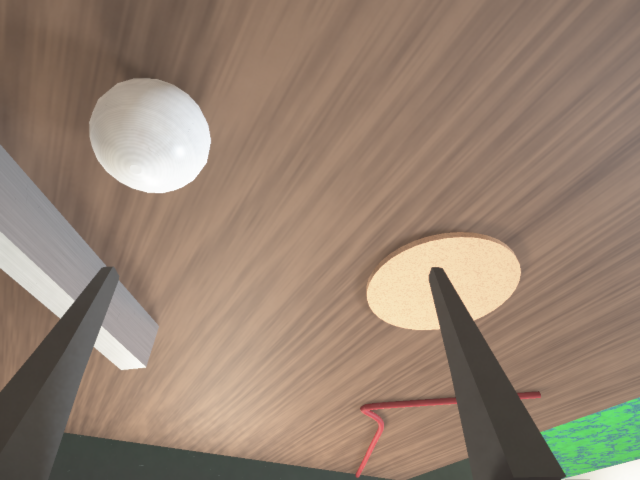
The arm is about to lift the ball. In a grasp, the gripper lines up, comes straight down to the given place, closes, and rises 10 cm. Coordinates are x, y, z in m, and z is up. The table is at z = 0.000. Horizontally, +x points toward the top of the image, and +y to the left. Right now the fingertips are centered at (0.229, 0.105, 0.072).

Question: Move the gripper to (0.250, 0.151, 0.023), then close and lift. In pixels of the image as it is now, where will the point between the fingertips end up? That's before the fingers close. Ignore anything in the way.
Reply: (152, 136)

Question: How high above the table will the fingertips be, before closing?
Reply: 0.023 m

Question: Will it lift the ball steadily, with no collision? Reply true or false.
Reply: true

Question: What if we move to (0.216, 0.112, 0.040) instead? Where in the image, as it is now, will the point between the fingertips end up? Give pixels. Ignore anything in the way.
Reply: (265, 231)

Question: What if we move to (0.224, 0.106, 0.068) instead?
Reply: (274, 273)

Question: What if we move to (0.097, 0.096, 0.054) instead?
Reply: (309, 390)

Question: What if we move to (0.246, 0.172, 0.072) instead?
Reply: (35, 239)
